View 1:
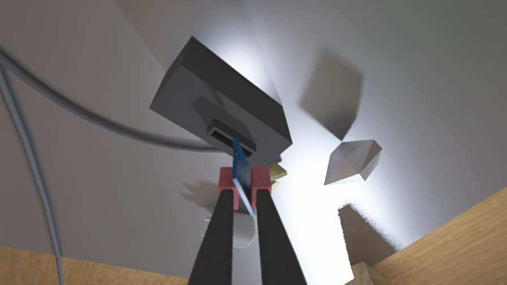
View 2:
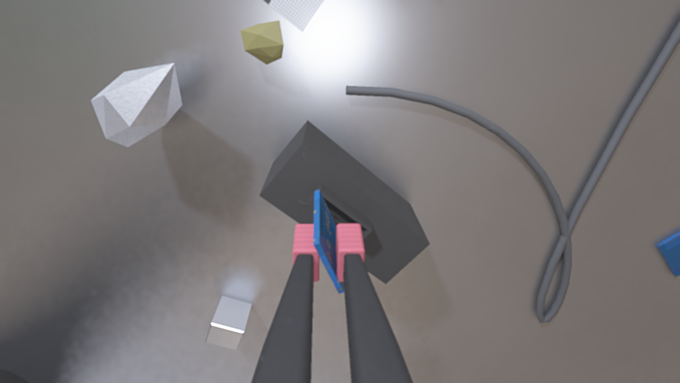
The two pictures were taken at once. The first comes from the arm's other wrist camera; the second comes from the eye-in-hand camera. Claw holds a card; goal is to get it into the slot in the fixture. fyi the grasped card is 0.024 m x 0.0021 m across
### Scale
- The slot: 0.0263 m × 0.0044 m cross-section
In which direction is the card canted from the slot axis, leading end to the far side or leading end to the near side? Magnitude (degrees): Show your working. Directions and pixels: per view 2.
Leading end at (327, 213)
30 mm back along its center line: (329, 265)
If it were straight, that would be at (328, 256)
The difference has a component of 9.9 px to the far side
At about 2.52 px/mm, that's 9.9 / 2.52 = 3.9 mm
Its tail end leans asin(3.9 / 30) = 7° that way, so its leading end points to the near side
So: 7 degrees to the near side

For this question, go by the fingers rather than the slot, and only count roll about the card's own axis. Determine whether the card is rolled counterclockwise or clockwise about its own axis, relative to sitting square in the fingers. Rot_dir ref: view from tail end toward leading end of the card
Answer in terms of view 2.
counterclockwise

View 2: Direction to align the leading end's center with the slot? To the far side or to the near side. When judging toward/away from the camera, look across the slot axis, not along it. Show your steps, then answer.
View 2: leading end at (327, 213), slot at (341, 216)
View 1: leading end at (243, 156), slot at (232, 144)
Let g be the gap along the axis, d the offset away from view 2's camera, and s the offset to the right in view 2
s ≈ -5.7 mm
In view 2 it looks -1.9 mm out along the axis: 0.48 g + 0.88 d + 0.03 s = -1.9
In view 1 it looks 6.5 mm out along the axis: 0.64 g - 0.77 d + 0.06 s = 6.5
Solving: g = 5.0 mm, d = -4.7 mm
So: far side

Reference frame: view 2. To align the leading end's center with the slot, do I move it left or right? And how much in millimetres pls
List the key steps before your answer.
Leading end at (327, 213), slot at (341, 216)
Gap along the axis ≈ 5.1 mm
Pushed straight in, it lands at (327, 207)
Its miss has a component of 13.4 px left
Scale that way ≈ 2.37 px/mm
Offset = 13.4 / 2.37 = 5.7 mm
So: 5.7 mm right

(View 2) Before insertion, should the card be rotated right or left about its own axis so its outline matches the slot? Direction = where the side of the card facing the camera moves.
left

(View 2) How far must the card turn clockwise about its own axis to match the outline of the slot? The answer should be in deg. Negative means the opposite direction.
-30

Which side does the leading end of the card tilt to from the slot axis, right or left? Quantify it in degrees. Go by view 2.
0 degrees
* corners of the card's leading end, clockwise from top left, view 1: (233, 139), (237, 138), (252, 172), (249, 173)
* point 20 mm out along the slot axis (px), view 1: (232, 170)
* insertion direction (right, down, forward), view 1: [-0.06, -0.63, 0.77]
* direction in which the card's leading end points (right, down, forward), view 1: [-0.05, -0.53, 0.85]
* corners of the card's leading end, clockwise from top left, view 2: (314, 190), (319, 189), (340, 234), (335, 235)
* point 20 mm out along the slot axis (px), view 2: (343, 242)
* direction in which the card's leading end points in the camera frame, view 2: [-0.05, -0.53, 0.85]
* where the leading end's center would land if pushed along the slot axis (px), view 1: (243, 150)

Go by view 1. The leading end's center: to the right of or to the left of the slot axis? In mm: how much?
5.9 mm right
